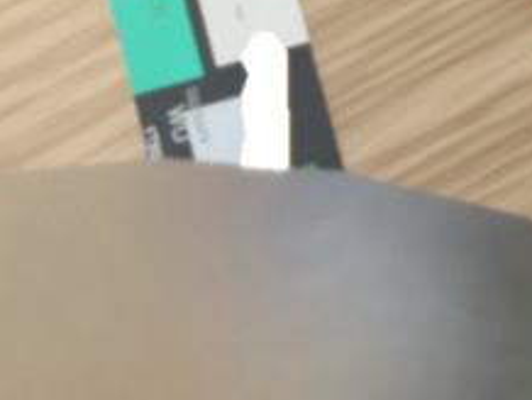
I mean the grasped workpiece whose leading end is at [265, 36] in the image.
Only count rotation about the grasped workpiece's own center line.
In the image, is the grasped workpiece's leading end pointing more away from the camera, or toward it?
away
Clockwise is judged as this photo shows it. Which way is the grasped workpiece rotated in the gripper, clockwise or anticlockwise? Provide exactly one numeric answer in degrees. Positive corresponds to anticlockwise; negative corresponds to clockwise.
+16
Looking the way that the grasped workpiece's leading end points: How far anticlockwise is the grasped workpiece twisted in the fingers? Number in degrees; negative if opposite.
+16
